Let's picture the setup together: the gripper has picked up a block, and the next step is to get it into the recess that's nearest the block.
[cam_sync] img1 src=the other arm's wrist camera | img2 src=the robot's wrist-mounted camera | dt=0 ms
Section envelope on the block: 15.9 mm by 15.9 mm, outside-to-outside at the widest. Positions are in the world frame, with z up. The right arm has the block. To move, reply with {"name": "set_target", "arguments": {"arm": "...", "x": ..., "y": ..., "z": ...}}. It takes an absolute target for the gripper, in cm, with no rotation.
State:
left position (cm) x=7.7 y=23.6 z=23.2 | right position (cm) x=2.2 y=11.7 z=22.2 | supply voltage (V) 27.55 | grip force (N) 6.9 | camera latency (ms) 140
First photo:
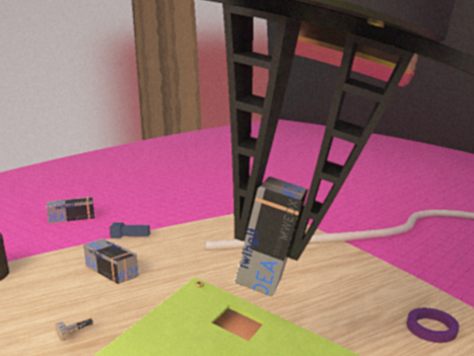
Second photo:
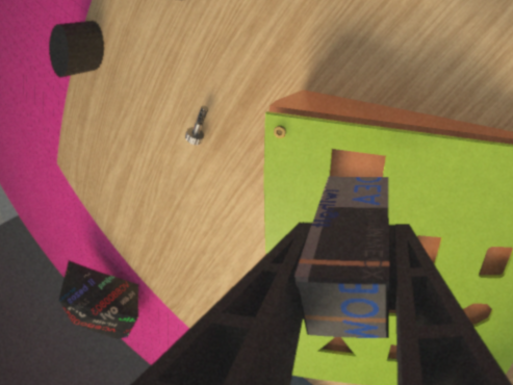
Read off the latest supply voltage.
27.55 V
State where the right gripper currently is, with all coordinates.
x=2.2 y=11.7 z=22.2
